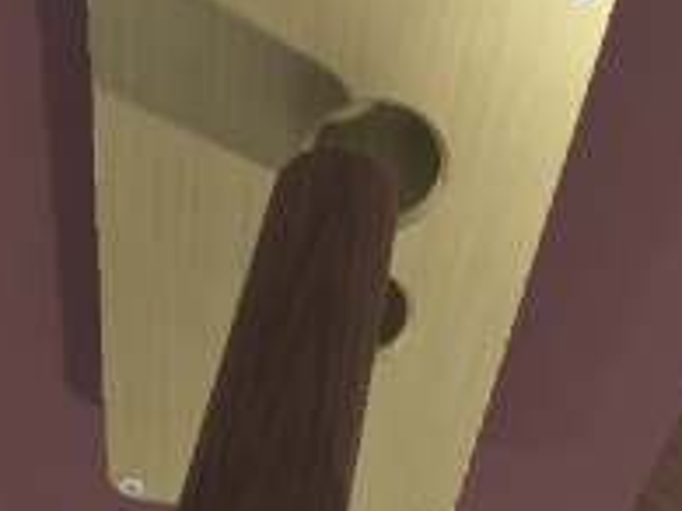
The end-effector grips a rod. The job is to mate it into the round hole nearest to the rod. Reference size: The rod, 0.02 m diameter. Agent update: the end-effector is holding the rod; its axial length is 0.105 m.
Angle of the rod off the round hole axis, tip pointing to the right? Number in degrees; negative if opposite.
4
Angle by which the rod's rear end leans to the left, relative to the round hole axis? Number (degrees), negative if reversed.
4
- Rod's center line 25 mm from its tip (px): (311, 306)
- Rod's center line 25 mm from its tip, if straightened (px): (323, 307)
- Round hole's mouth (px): (375, 169)
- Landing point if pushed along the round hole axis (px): (342, 148)
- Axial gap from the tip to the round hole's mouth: 16.7 mm
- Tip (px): (335, 206)
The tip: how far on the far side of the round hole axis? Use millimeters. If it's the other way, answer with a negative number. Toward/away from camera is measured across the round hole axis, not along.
-3.1
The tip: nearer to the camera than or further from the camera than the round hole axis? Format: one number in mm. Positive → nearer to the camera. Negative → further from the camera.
3.1
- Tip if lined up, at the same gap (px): (370, 227)
